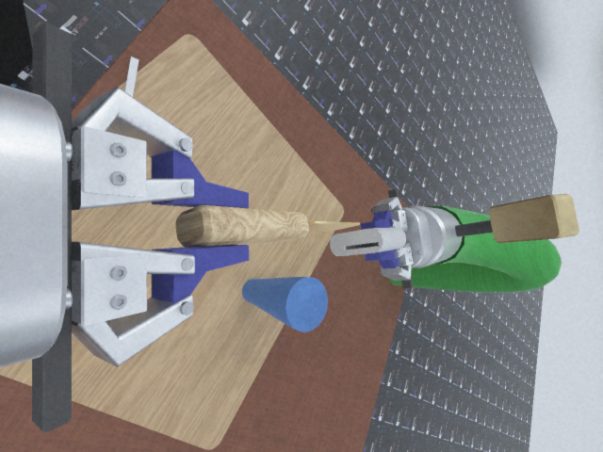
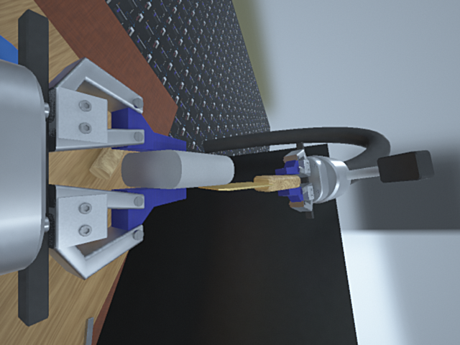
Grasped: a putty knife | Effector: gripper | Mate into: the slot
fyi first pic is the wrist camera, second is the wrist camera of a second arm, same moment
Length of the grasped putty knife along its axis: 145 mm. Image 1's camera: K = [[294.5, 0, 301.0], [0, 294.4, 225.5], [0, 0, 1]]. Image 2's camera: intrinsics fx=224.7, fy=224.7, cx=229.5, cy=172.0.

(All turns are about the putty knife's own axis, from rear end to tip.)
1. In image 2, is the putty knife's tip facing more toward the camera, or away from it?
toward
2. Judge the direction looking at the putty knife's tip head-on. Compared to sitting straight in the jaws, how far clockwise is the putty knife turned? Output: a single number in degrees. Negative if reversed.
+11
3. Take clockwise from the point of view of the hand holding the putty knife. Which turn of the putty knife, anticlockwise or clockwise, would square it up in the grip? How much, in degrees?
11° clockwise
